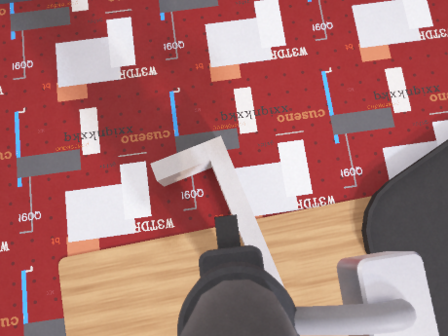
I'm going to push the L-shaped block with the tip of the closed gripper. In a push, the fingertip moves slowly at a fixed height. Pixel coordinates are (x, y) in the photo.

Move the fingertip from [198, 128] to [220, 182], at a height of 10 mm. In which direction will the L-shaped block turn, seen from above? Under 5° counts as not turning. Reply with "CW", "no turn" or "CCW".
no turn
